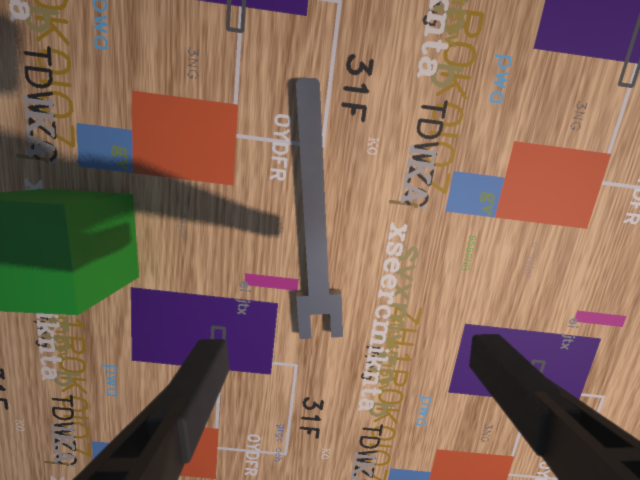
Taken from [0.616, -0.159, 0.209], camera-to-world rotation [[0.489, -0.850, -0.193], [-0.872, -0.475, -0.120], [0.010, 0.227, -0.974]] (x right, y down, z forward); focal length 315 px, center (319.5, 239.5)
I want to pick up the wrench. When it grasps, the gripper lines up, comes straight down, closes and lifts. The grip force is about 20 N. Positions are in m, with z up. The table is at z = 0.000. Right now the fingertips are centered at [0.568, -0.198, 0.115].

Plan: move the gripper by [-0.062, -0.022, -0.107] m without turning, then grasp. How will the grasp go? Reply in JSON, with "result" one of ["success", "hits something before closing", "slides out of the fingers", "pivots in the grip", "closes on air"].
{"result": "closes on air"}
